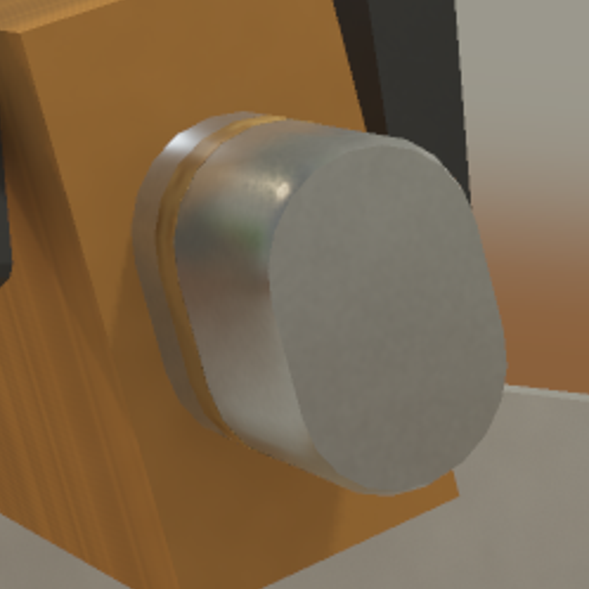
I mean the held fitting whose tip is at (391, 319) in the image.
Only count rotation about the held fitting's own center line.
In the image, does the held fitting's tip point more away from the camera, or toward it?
Toward

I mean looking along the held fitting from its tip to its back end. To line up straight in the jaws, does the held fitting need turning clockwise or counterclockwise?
Clockwise
